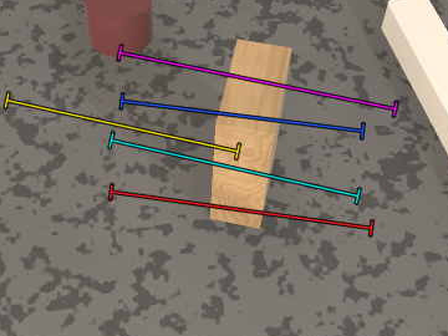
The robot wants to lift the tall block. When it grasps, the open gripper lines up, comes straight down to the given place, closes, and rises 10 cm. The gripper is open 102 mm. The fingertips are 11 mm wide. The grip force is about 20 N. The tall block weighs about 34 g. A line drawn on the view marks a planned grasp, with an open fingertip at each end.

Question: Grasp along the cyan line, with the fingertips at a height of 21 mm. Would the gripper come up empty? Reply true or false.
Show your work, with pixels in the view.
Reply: Open fingertips: (111, 140) and (357, 196)
Way in: clear.
The fingers overlap it by 44 mm from their tips.
Width at the pads: 21 mm
Once gripped, the pads press on it head-on.
Weight: about 34 g
Center of mass: (249, 137), 8 mm horizontally from the middle of where it's gripped
The pads can hold that.
Answer: false
